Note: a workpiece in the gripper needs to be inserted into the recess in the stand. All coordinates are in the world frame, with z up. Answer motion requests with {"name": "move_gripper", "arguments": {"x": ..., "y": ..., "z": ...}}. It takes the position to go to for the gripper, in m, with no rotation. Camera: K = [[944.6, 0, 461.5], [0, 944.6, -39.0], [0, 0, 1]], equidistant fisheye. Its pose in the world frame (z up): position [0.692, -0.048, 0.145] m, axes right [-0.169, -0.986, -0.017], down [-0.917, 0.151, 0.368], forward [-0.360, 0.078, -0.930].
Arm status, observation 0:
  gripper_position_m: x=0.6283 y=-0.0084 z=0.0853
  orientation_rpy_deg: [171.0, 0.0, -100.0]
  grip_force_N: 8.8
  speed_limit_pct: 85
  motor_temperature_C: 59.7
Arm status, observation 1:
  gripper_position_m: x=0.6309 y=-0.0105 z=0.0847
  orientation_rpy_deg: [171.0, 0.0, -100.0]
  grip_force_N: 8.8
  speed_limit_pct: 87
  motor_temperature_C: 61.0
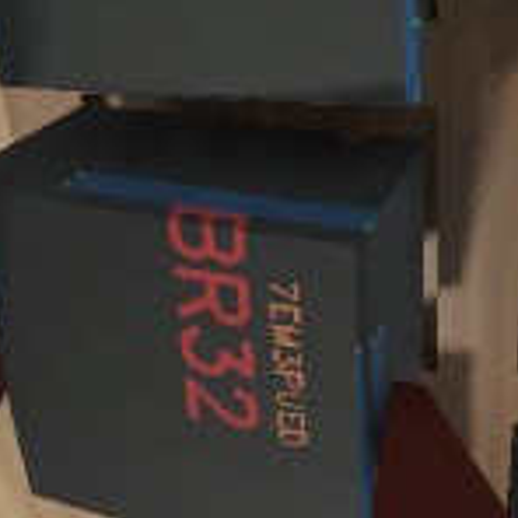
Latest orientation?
[171.0, 0.0, -100.0]
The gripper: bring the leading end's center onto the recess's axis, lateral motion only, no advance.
{"name": "move_gripper", "arguments": {"x": 0.6302, "y": -0.0104, "z": 0.0847}}
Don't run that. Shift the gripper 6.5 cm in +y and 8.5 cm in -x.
{"name": "move_gripper", "arguments": {"x": 0.5459, "y": 0.0545, "z": 0.0847}}
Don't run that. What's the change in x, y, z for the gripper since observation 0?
x=0.0026 y=-0.0021 z=-0.0006
